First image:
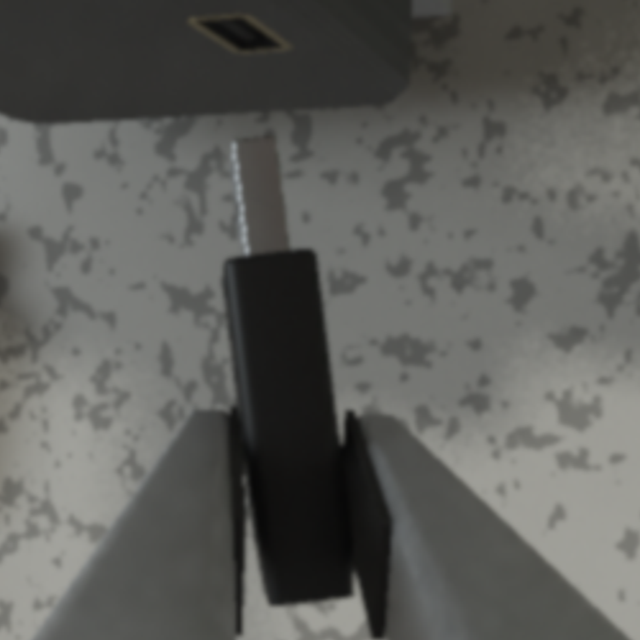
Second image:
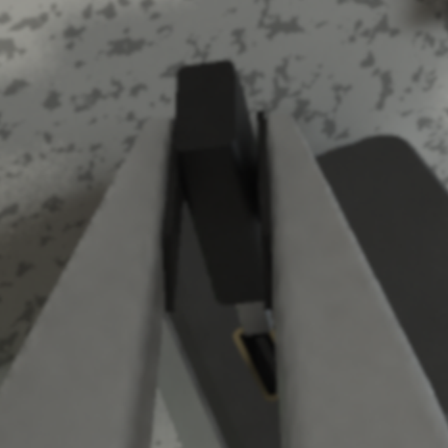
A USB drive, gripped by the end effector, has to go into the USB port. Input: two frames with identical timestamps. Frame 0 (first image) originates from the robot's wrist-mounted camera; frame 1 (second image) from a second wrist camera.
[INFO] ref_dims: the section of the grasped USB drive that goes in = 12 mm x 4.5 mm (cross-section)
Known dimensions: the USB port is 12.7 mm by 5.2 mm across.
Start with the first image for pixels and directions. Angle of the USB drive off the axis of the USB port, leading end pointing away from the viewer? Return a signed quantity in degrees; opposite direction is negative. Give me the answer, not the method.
3

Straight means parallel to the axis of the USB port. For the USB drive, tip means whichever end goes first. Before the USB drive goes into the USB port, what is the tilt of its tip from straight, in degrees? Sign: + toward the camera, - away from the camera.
-3°

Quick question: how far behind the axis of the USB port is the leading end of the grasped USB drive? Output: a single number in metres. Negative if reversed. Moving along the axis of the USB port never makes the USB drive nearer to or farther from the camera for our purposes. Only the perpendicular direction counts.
0.0030

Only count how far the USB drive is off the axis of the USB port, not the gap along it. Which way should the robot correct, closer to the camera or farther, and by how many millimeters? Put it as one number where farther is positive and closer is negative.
-3.0 mm

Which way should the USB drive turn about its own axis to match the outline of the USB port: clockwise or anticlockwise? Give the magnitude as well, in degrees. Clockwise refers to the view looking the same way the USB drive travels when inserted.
Anticlockwise, 23°

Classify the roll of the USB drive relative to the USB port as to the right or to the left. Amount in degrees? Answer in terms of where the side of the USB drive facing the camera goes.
Right, 23°

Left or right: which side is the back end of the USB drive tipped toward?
Right

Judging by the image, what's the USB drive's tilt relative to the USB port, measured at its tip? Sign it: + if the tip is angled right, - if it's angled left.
-9°

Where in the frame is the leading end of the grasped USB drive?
x=252, y=150

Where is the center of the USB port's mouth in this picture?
x=241, y=34

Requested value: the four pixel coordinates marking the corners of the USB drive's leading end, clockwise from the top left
x=231, y=139, x=276, y=134, x=270, y=160, x=229, y=165

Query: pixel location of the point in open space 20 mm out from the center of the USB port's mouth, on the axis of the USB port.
x=235, y=230

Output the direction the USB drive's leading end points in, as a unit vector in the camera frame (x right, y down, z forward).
[-0.12, -0.99, 0.05]

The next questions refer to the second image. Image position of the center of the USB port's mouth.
x=266, y=359

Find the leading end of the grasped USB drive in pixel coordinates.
x=257, y=300

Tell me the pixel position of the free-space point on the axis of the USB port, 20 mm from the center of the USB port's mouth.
x=266, y=280

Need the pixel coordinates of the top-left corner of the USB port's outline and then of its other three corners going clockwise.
x=237, y=334, x=264, y=323, x=297, y=385, x=269, y=397

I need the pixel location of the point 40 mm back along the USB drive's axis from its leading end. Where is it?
x=213, y=134

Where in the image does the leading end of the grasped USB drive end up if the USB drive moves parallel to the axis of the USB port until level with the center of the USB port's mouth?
x=257, y=343

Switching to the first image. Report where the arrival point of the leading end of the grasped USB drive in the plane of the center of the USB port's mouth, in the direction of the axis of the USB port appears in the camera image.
x=255, y=42
